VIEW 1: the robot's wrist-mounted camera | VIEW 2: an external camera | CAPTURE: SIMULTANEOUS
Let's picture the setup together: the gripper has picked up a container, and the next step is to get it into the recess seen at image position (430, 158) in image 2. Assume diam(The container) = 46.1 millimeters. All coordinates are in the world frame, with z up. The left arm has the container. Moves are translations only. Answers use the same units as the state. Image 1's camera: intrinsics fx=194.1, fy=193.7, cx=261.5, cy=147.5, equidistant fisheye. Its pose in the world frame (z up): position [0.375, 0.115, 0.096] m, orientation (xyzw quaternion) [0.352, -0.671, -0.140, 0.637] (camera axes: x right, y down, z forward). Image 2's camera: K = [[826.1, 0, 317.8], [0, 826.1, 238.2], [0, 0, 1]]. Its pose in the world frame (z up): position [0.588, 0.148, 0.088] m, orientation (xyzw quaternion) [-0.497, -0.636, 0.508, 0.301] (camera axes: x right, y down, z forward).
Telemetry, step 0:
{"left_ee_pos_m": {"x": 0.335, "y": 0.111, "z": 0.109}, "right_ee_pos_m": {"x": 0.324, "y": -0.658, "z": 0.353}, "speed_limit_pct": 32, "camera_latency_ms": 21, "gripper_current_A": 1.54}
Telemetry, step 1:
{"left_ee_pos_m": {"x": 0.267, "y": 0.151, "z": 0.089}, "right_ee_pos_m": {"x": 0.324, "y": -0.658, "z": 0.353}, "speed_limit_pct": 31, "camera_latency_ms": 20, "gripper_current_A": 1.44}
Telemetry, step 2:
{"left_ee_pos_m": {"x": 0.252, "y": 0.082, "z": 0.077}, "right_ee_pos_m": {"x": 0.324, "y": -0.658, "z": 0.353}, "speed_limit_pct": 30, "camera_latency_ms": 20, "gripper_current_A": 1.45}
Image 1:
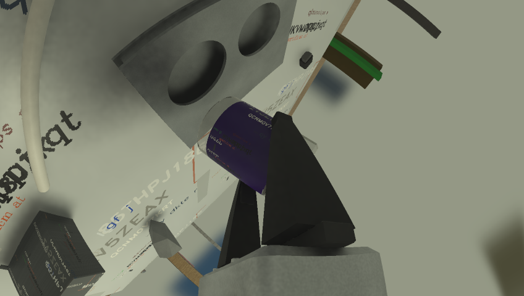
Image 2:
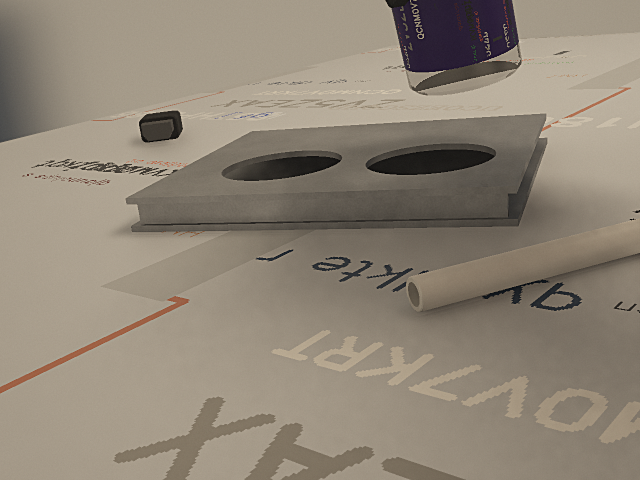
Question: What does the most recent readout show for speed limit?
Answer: 30%
